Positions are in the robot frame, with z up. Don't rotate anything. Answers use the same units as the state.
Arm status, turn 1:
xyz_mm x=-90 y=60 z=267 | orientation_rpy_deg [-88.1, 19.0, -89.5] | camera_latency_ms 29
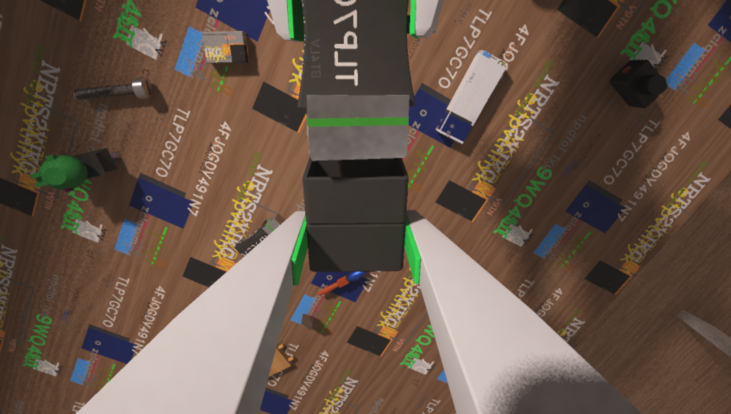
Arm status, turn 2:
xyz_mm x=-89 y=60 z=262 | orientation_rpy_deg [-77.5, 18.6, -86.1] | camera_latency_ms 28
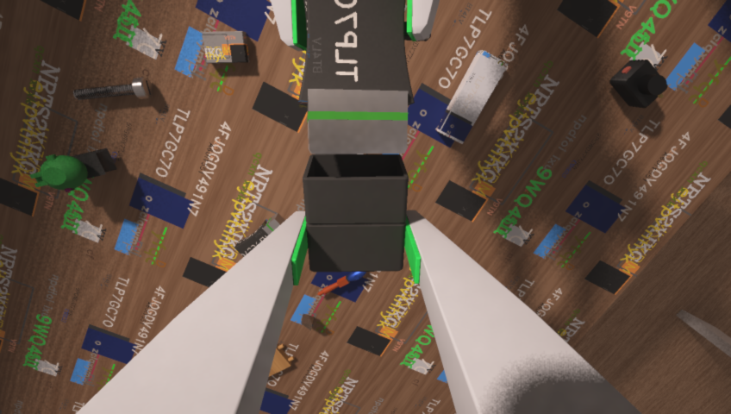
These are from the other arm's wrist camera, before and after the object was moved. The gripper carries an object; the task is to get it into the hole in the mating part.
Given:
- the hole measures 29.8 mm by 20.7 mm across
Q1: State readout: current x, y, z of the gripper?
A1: x=-89 y=60 z=262

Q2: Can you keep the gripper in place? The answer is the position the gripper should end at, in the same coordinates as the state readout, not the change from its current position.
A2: x=-89 y=60 z=262
